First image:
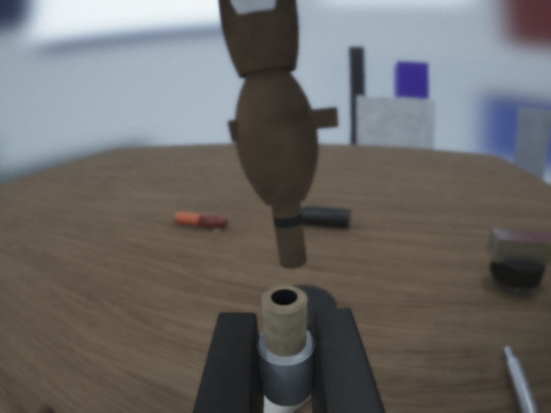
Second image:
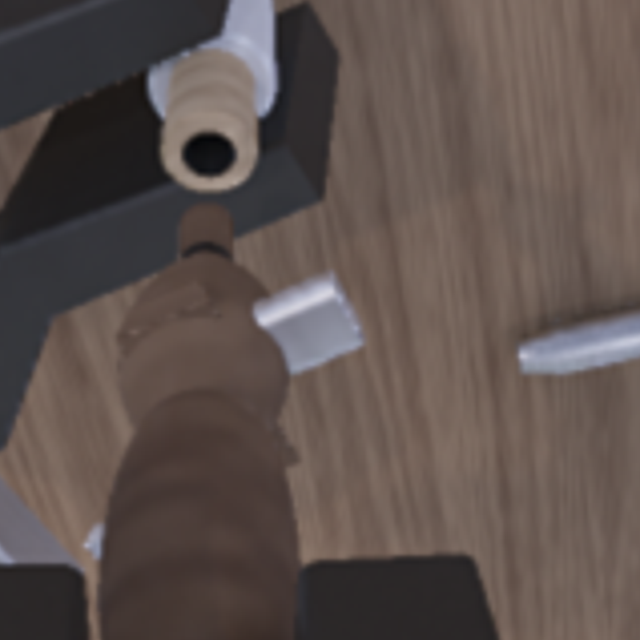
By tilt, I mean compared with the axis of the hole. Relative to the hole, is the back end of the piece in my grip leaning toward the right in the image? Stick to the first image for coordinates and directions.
No
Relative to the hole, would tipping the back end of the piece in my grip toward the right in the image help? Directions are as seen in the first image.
Yes
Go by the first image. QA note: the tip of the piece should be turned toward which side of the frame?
Left
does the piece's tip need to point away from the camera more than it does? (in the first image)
yes
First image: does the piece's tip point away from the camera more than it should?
no
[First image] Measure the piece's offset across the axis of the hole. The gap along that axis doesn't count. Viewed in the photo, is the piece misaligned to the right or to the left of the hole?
Right
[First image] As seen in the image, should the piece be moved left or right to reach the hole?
Left
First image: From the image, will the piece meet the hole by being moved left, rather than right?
Yes
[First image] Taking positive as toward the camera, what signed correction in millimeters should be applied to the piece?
-0.8 mm
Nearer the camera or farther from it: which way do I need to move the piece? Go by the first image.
Farther from it.
